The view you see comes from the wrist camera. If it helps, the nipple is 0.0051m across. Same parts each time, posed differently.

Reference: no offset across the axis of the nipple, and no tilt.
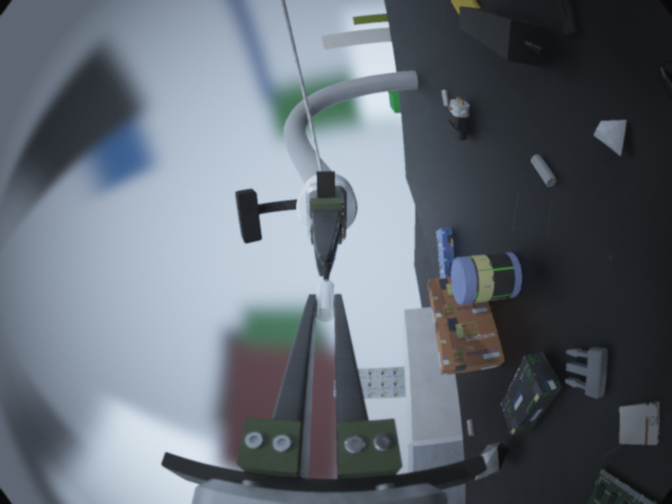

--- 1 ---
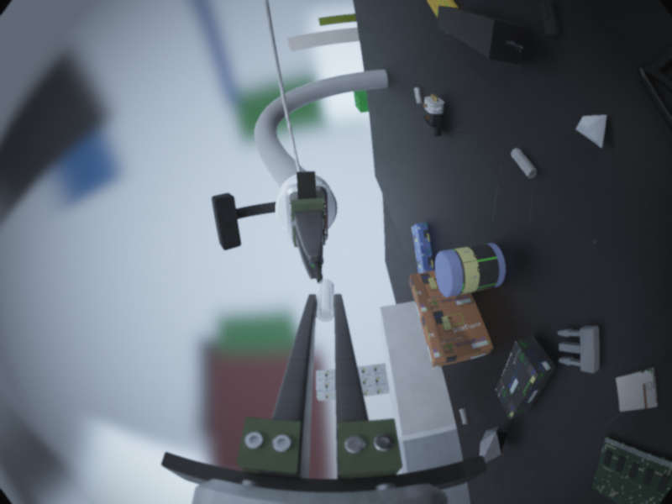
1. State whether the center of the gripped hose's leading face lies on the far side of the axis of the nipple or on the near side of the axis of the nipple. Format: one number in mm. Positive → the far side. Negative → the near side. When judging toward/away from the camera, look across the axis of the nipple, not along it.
2

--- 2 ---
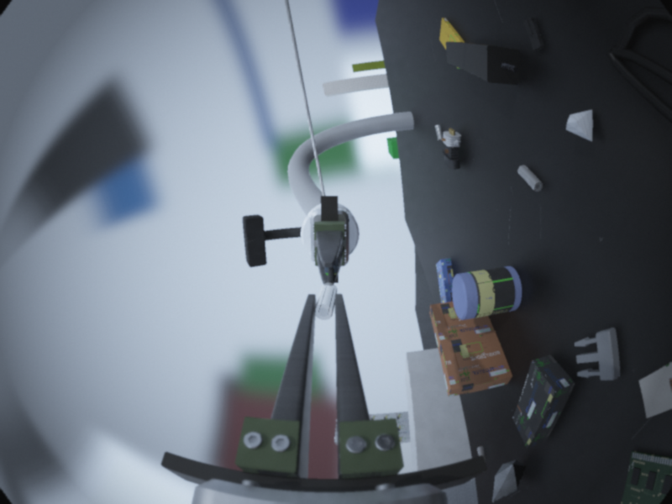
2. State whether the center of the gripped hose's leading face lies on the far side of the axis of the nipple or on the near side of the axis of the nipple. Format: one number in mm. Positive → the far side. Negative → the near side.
-1

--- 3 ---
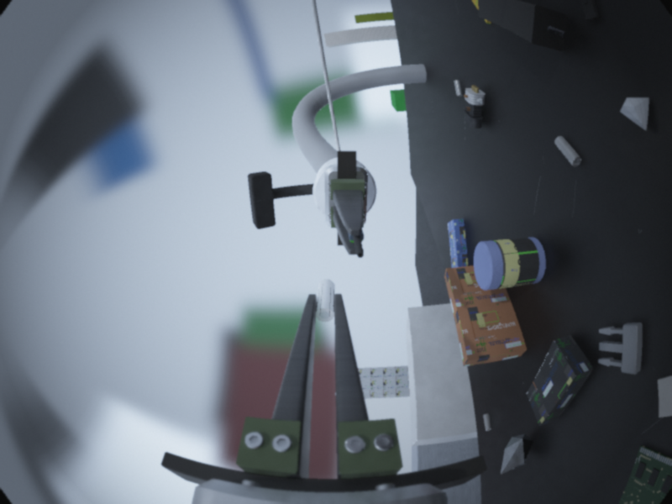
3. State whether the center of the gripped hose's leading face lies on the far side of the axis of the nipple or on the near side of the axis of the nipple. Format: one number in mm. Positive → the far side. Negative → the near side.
20

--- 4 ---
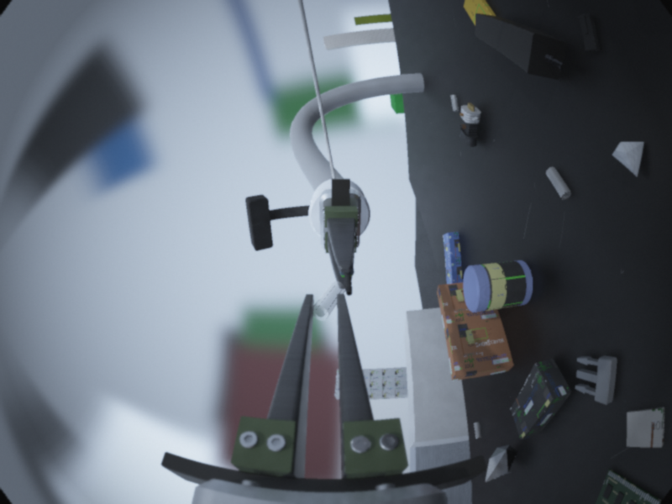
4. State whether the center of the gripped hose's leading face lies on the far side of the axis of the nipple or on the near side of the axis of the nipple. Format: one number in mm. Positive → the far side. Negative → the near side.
-6

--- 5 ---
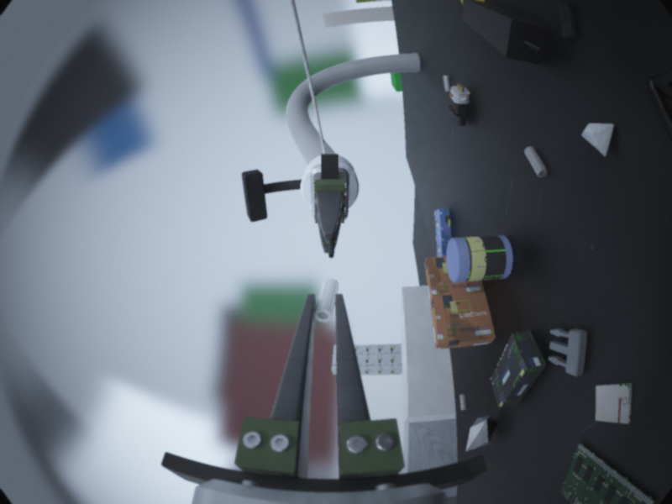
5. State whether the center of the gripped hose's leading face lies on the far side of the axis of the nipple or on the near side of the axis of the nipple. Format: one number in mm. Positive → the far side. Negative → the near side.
1
